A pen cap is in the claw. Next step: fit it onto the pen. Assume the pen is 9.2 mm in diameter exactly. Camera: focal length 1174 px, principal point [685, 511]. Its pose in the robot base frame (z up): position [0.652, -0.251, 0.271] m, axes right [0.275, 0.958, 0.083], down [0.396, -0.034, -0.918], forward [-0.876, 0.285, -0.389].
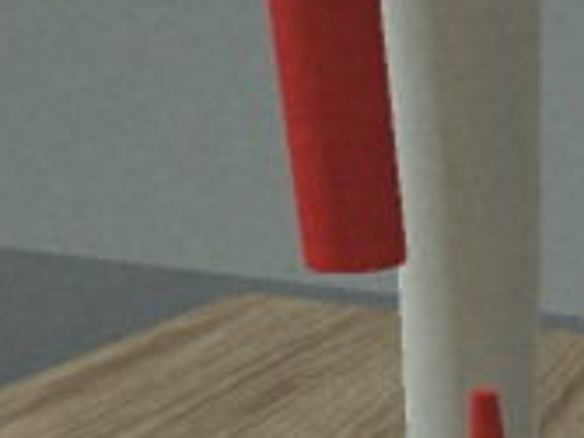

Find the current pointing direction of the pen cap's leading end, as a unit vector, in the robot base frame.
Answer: [0.03, 0.09, -1.00]

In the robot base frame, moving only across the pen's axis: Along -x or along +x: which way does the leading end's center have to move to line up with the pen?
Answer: +x

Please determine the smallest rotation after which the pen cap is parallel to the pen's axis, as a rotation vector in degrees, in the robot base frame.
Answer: [-1, 1, 0]

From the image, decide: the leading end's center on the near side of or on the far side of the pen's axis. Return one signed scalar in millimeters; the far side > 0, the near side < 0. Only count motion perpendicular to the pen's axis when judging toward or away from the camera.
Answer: 41.5

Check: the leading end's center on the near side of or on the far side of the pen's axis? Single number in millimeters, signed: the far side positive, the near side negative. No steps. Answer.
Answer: 41.5

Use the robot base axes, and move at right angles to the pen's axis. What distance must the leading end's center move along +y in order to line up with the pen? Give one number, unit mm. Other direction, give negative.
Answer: 11.4
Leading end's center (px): [356, 264]
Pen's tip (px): [484, 391]
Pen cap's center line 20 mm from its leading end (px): [337, 108]
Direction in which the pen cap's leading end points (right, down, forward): [0.01, 0.92, 0.39]
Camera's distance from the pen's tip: 13.0 cm
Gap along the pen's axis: 6.1 mm
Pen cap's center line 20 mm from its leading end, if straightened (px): [339, 108]
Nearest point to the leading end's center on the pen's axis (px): [480, 337]
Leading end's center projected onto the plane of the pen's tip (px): [361, 308]
